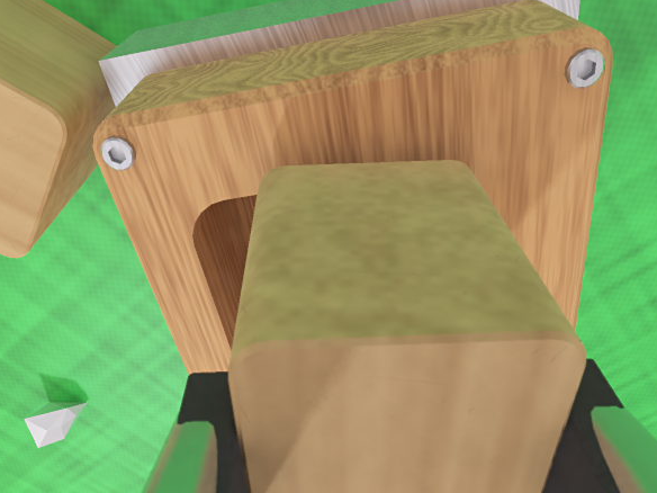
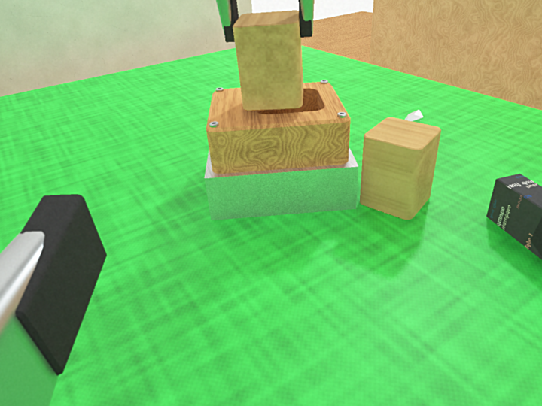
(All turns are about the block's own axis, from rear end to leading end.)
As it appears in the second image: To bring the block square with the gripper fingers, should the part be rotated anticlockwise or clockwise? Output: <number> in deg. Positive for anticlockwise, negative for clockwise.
0
